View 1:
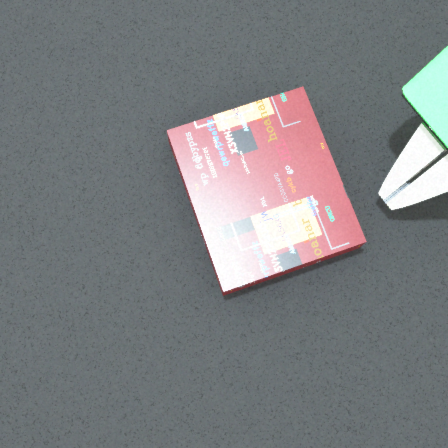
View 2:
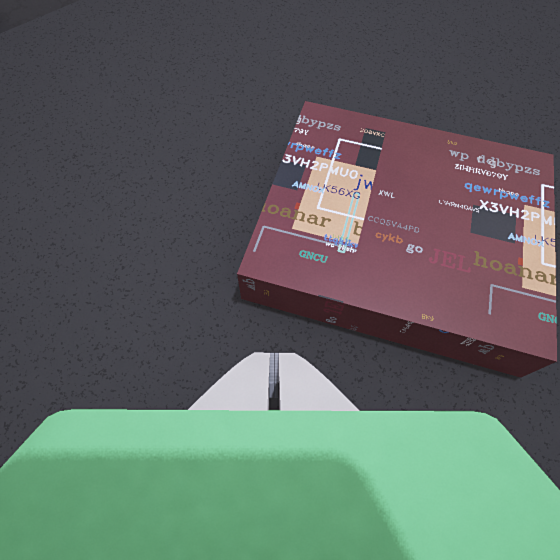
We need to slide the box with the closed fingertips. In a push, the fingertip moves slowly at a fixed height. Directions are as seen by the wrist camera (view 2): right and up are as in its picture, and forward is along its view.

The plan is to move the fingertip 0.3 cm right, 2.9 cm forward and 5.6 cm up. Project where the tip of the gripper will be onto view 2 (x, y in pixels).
[281, 223]

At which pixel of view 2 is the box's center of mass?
[401, 224]

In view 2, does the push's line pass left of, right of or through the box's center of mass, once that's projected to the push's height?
Left of it

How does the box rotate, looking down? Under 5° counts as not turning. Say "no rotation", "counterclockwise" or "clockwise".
clockwise
